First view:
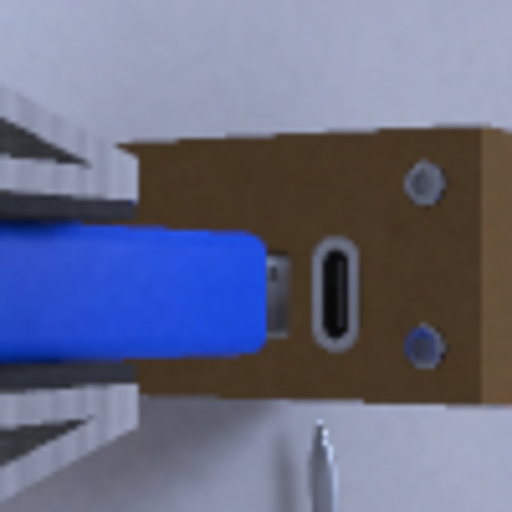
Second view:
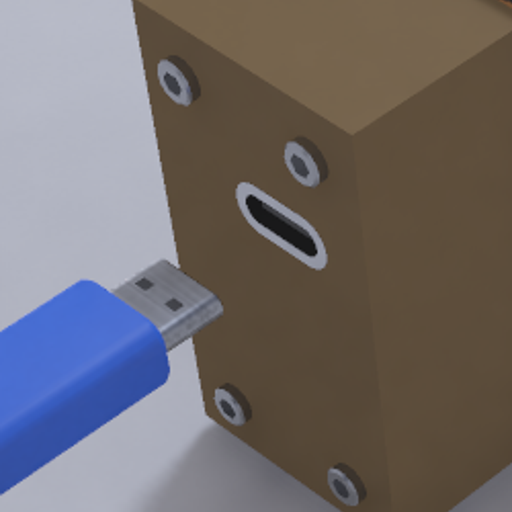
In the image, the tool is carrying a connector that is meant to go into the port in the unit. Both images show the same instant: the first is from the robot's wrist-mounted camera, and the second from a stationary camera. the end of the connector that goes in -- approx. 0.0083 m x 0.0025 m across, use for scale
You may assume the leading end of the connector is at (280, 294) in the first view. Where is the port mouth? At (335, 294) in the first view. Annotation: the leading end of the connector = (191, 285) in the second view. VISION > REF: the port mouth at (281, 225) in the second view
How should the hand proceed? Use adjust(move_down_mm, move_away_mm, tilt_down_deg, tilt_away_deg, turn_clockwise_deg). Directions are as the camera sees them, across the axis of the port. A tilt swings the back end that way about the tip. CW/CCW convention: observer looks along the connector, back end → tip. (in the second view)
adjust(0.0, 0.0, 0, 0, 0)
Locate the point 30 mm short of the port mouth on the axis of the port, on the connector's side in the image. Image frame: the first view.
(153, 293)
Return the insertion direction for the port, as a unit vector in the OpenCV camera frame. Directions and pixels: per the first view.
[0.38, 0.00, 0.92]
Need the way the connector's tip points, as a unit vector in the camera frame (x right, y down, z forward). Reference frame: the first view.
[0.39, 0.01, 0.92]
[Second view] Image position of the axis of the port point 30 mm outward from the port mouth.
(5, 409)
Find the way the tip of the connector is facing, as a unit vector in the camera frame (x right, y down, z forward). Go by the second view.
[0.66, -0.58, 0.49]
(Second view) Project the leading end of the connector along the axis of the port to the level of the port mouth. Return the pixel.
(281, 225)
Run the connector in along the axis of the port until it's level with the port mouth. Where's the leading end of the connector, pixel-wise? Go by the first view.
(335, 294)
